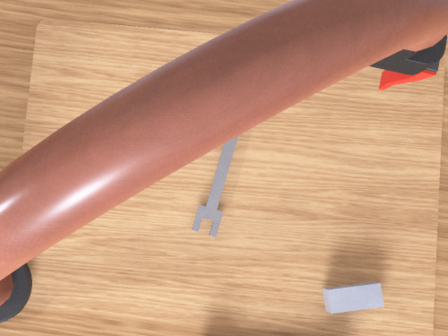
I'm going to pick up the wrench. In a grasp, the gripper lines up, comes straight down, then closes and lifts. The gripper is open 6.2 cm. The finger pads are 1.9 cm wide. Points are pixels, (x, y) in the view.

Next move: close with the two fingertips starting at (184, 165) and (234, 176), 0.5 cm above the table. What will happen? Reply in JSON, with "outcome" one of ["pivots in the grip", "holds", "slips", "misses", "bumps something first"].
{"outcome": "holds"}
